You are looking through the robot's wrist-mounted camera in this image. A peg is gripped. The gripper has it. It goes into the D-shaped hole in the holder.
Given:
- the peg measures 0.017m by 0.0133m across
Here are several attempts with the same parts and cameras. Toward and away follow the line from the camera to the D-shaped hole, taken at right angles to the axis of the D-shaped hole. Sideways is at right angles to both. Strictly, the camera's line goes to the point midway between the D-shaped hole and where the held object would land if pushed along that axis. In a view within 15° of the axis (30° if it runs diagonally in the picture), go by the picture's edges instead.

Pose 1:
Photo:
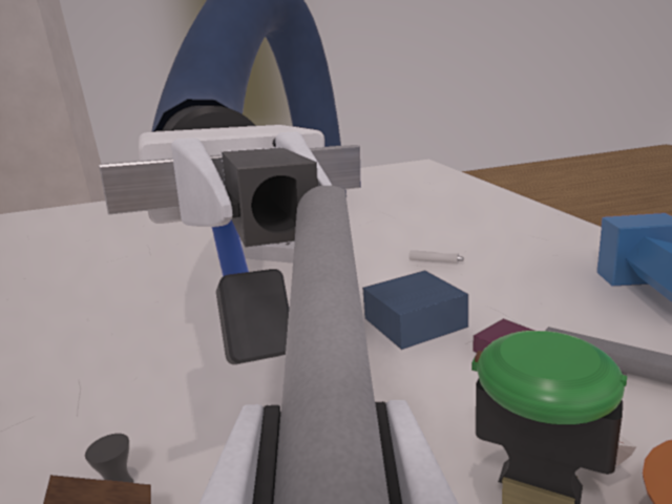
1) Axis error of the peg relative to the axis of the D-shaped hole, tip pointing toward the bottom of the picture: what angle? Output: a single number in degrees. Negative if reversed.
-12

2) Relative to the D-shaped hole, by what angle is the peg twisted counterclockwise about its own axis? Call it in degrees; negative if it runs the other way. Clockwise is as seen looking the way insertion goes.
-2
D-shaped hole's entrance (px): (281, 204)
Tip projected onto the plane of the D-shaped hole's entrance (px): (319, 206)

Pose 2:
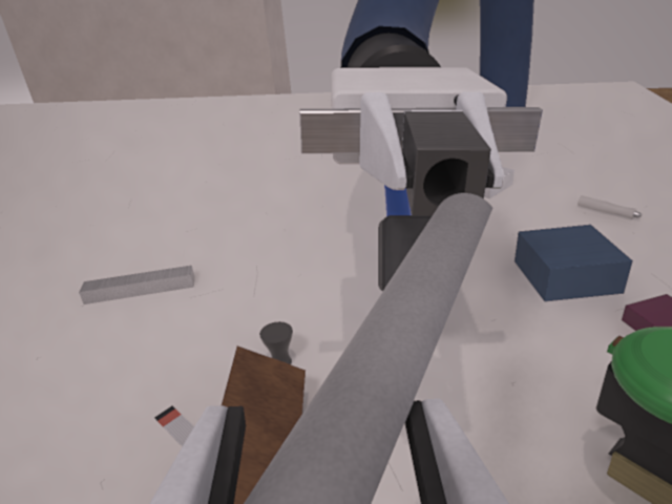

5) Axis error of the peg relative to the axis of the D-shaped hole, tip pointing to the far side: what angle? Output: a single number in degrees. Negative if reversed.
10

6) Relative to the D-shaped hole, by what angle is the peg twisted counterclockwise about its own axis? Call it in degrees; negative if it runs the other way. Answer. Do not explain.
-15
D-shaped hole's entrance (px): (450, 184)
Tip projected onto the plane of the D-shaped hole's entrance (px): (450, 184)

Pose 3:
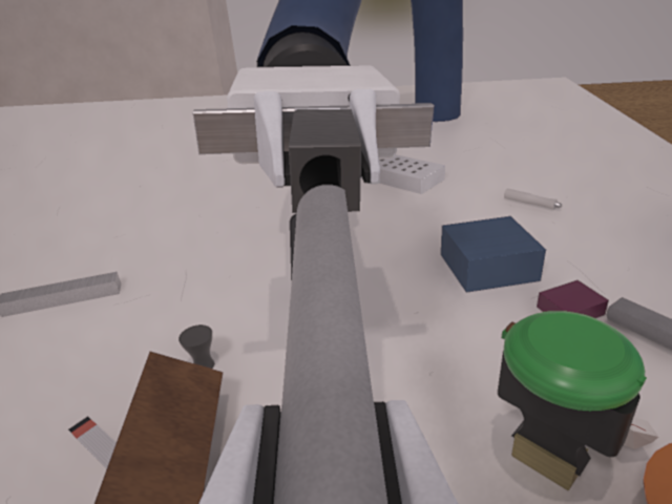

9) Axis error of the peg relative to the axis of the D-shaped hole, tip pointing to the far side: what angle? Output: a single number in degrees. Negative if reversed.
0

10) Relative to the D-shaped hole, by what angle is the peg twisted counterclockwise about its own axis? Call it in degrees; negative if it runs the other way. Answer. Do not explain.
0
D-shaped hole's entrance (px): (325, 180)
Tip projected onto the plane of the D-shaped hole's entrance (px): (325, 180)

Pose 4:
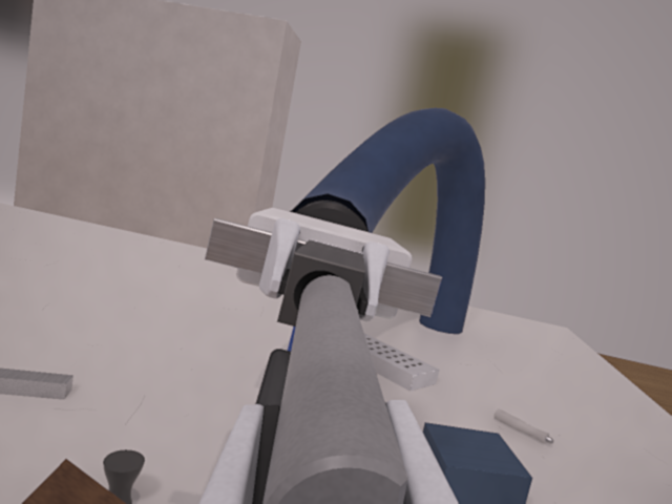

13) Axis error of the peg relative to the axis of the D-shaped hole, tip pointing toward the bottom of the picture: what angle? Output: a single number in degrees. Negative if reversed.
-1

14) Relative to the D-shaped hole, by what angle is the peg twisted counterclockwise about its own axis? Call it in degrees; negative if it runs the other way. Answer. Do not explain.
4
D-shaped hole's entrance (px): (320, 297)
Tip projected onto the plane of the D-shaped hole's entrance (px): (330, 298)
